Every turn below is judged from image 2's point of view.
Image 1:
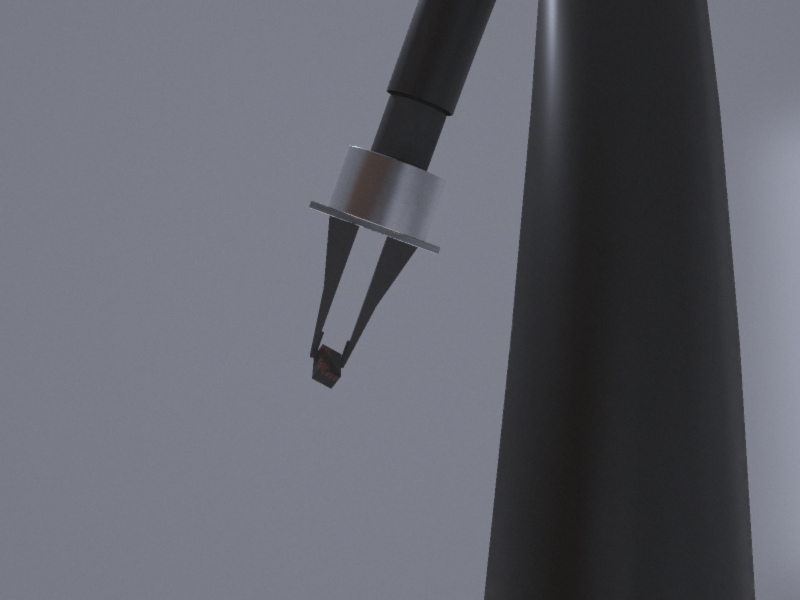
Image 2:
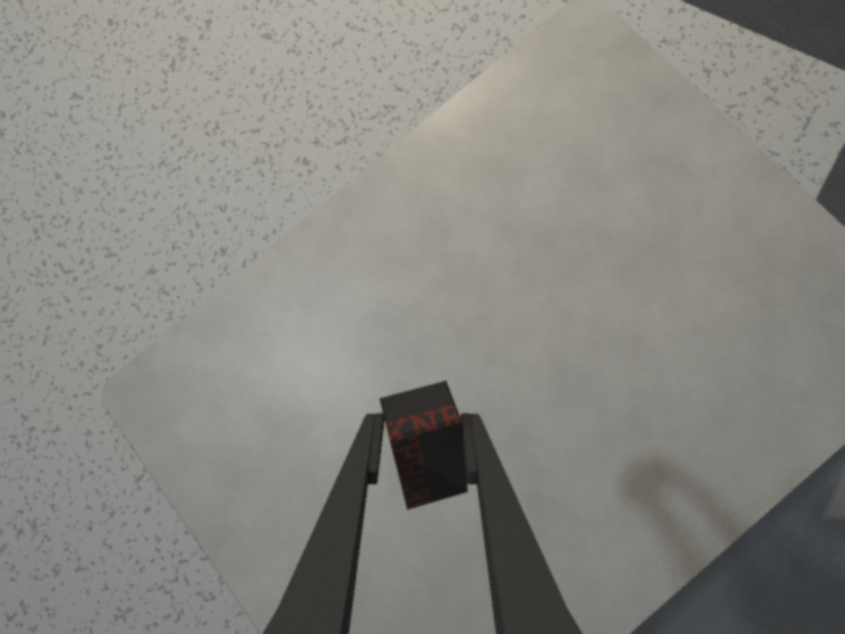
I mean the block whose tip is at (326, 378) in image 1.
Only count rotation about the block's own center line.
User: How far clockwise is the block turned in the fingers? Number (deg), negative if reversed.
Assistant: -14.4

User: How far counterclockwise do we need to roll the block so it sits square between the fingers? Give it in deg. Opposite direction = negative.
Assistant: -14.4
